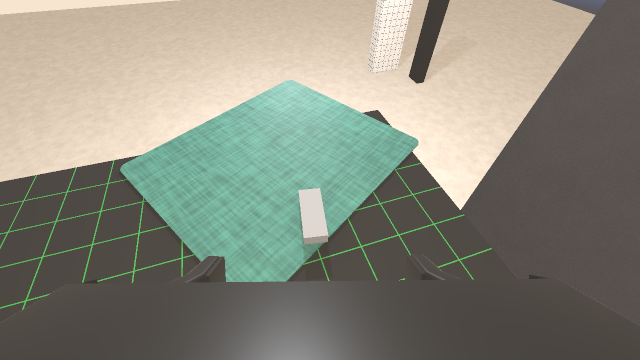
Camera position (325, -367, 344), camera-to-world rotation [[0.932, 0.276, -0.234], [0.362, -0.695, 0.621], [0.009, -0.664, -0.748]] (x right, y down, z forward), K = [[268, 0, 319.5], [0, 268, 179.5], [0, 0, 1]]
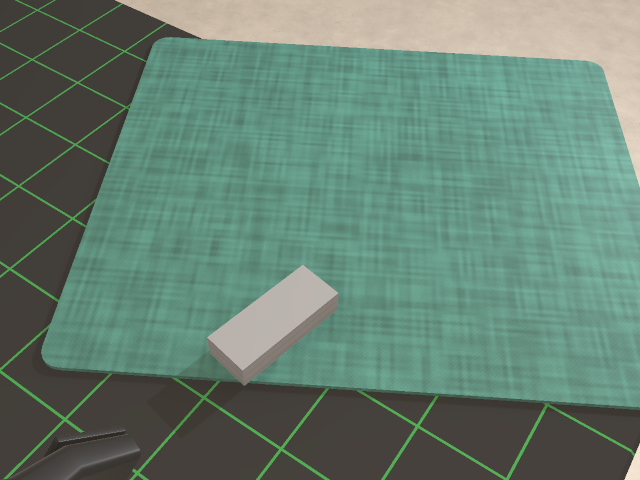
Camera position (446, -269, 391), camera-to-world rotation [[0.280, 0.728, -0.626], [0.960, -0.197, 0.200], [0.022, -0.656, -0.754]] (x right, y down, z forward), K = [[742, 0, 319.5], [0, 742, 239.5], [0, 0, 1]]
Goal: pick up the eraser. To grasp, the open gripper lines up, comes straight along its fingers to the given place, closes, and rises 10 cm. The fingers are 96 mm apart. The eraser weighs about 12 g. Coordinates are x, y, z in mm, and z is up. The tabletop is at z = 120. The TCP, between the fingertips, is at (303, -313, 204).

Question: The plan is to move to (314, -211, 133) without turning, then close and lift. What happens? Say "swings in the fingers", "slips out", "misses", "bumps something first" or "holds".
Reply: bumps something first

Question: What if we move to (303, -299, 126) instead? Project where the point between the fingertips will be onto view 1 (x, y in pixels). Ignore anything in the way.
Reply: (322, 296)

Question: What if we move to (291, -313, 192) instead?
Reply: (298, 273)
